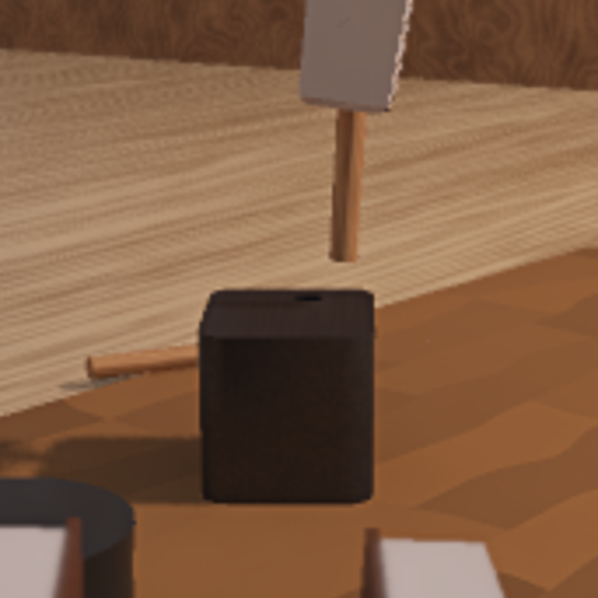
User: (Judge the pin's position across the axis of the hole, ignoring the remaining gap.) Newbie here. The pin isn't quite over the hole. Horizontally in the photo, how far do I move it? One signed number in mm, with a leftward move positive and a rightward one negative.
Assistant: +6.3 mm
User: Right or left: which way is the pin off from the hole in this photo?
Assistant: It's off to the right.
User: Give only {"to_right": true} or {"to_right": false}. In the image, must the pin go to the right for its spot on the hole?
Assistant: {"to_right": false}
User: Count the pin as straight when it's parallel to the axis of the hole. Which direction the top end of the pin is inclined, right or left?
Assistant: It is inclined to the right.
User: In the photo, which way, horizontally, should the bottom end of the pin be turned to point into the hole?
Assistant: Right
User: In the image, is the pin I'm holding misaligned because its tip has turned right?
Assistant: No
